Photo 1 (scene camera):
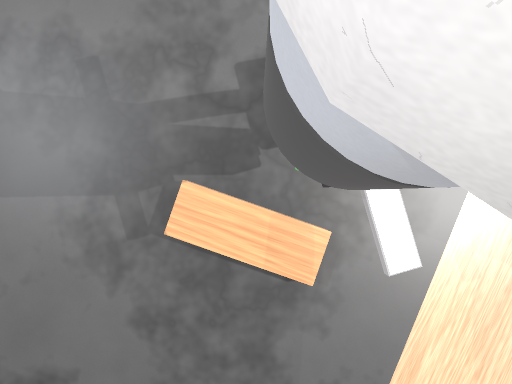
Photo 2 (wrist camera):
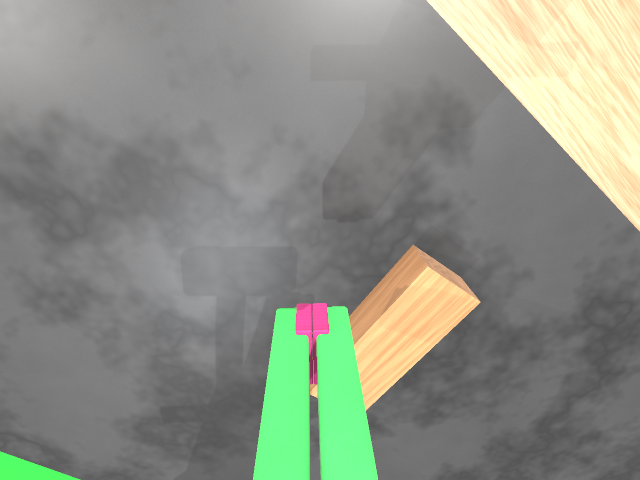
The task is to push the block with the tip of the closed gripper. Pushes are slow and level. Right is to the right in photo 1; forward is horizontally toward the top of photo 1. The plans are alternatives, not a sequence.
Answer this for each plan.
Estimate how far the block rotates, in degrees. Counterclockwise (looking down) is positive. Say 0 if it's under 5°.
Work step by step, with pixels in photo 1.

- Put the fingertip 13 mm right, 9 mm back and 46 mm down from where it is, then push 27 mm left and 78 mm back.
Center of mass: (248, 231)
Path: (318, 163) to (280, 274)
Looking along the push, its line passes 31 mm left of the center of mass.
Pushing on the left turns it clockwise.
Answer: -46

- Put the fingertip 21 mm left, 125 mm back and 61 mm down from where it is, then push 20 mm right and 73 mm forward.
Center of mass: (248, 231)
Path: (269, 322) to (296, 223)
Looking along the push, its line passes 33 mm right of the center of mass.
Pushing on the right turns it counterclockwise.
Answer: 44

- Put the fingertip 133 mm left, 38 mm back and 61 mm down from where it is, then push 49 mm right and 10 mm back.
Center of mass: (248, 231)
Path: (117, 204) to (184, 217)
The line of the push goes through the center of mass.
That leaves almost no lever to turn it.
Answer: 0

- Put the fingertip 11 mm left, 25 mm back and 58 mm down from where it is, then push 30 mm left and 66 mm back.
Center of mass: (248, 231)
Path: (283, 186) to (242, 276)
Looking along the push, its line passes 10 mm left of the center of mass.
Pushing on the left turns it clockwise.
Answer: -59

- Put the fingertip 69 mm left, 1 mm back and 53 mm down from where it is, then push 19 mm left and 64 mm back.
Center of mass: (248, 231)
Path: (204, 153) to (177, 242)
Looking along the push, its line passes 46 mm right of the center of mass.
Pushing on the right turns it counterclockwise.
Answer: 45

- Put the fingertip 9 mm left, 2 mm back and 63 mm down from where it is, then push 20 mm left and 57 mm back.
Center of mass: (248, 231)
Path: (285, 156) to (258, 233)
Looking along the push, its line passes 8 mm left of the center of mass.
Pushing on the left turns it clockwise.
Answer: -29

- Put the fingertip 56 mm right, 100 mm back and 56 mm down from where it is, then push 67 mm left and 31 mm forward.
Center of mass: (248, 231)
Path: (375, 289) to (283, 247)
The line of the push goes through the center of mass.
That leaves almost no lever to turn it.
Answer: 0

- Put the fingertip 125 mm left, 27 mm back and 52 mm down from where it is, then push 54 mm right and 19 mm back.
Center of mass: (248, 231)
Path: (125, 188) to (201, 215)
The line of the push goes through the center of mass.
That leaves almost no lever to turn it.
Answer: 0
